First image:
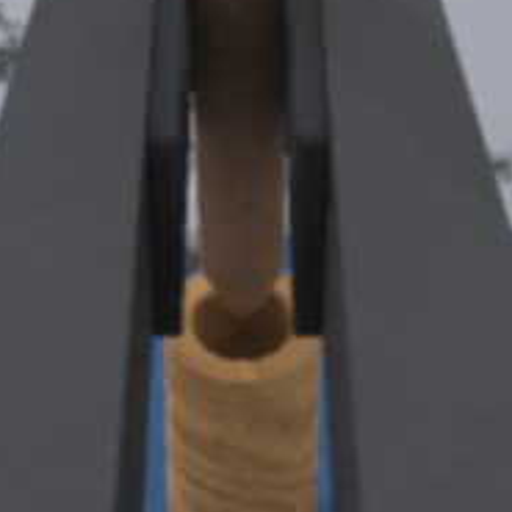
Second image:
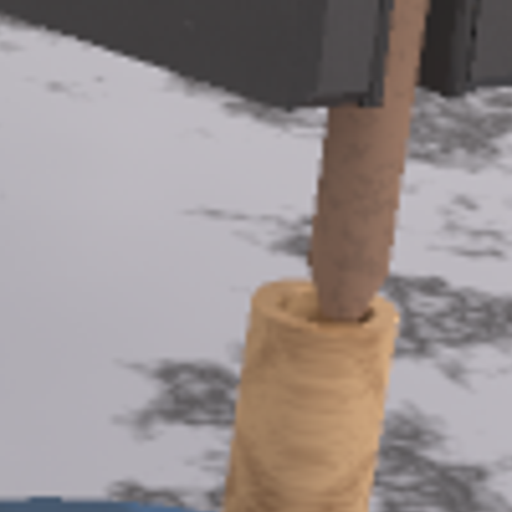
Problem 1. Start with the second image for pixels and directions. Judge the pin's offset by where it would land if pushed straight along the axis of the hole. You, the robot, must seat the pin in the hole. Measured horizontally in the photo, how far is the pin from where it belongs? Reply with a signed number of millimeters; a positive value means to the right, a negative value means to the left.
+1.5 mm

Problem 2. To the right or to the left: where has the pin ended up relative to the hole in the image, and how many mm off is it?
To the right, 1.5 mm

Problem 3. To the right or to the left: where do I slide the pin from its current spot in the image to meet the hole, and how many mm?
To the left, 1.5 mm

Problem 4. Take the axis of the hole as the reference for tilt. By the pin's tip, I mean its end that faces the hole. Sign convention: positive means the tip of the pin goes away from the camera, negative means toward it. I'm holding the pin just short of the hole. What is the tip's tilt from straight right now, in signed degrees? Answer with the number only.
-2

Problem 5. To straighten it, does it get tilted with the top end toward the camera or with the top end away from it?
Top toward

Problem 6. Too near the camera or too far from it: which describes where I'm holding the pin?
Too near the camera.

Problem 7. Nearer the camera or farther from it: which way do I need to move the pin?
Farther from it.

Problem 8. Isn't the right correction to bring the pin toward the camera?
No
